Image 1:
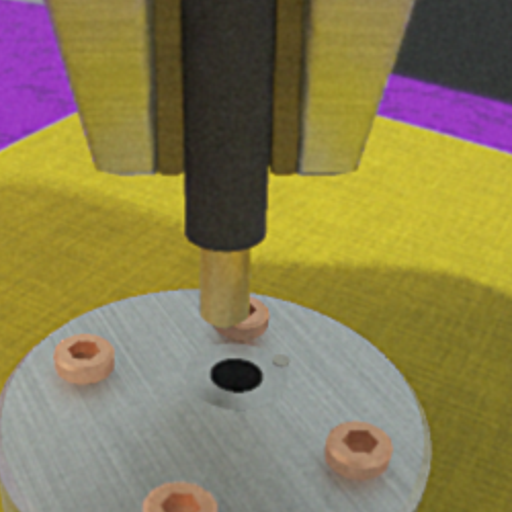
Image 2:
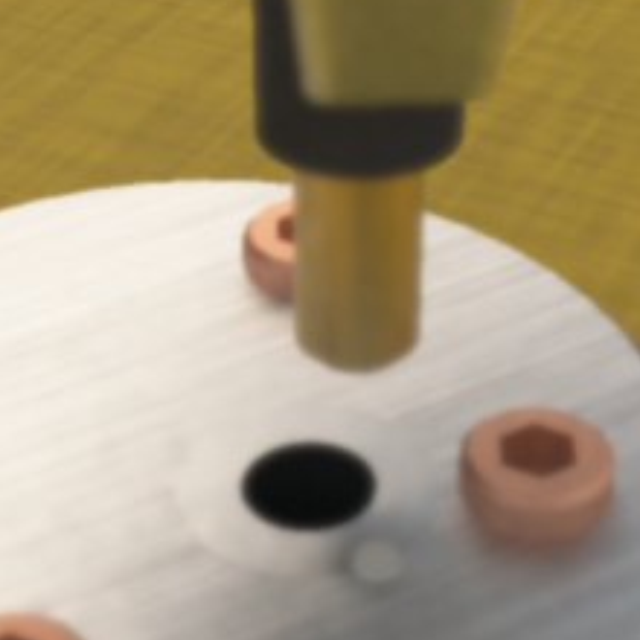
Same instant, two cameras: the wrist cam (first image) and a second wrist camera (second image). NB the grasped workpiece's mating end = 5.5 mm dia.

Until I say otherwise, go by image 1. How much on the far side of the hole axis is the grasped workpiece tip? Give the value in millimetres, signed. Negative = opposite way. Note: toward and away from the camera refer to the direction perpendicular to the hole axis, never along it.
2.2

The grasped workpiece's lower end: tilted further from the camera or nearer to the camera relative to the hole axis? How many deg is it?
1 degree nearer

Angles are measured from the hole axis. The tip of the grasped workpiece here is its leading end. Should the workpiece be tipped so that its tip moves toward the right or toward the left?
Its tip should move toward the left.

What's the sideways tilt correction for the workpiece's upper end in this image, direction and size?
Right, 3°

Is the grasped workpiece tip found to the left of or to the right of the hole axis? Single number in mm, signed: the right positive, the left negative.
-1.9

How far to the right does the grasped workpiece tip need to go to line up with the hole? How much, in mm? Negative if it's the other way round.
1.9
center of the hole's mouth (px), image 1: [236, 375]
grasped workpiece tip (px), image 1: [224, 318]
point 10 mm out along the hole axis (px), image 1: [242, 303]
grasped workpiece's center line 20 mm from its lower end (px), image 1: [226, 152]
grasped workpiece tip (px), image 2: [357, 348]
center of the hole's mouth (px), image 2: [308, 486]
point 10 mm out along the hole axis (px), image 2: [303, 305]
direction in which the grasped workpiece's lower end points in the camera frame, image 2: [0.00, 0.85, 0.52]
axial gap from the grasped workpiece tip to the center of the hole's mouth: 6.3 mm
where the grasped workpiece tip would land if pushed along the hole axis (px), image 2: [358, 458]
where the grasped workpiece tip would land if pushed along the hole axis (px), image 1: [221, 361]

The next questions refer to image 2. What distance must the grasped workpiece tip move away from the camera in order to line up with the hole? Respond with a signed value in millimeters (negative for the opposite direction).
-1.8

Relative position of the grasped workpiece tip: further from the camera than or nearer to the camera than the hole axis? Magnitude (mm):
1.8 mm further
